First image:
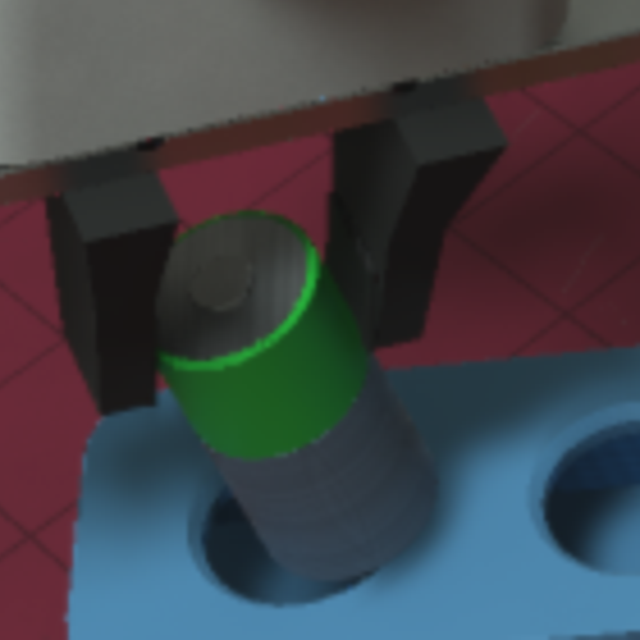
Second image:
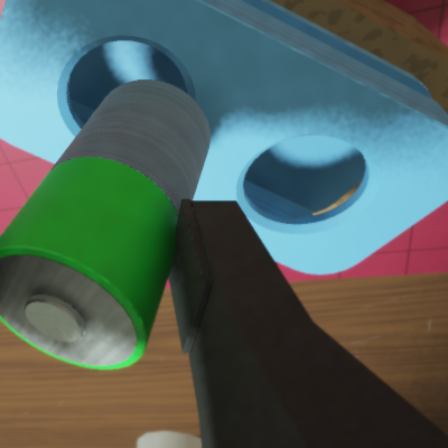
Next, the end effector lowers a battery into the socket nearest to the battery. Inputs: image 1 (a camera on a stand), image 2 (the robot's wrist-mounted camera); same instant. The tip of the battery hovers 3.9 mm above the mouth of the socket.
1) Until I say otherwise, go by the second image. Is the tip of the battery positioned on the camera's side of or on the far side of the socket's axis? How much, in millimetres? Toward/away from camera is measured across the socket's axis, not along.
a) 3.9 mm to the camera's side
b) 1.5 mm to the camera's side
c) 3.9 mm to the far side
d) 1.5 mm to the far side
c

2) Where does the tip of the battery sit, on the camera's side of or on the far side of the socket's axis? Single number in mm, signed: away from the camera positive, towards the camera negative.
3.9

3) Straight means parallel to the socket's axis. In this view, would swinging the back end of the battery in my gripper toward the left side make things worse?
Yes

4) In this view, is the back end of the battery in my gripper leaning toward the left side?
Yes

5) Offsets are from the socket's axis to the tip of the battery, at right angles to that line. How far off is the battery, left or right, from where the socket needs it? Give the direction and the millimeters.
7.2 mm right

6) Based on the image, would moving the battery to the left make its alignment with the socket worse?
No
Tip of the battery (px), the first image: (350, 502)
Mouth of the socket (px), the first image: (298, 517)
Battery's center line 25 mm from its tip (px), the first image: (288, 397)
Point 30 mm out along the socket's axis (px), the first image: (263, 373)
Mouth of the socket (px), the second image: (124, 103)
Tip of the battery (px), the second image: (151, 132)
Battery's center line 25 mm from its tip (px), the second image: (115, 202)
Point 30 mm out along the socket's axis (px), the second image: (104, 189)
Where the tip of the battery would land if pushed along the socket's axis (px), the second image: (152, 123)
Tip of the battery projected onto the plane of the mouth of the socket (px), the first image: (354, 521)

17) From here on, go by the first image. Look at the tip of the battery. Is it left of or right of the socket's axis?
Right

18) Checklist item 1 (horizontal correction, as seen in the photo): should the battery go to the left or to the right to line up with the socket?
Left
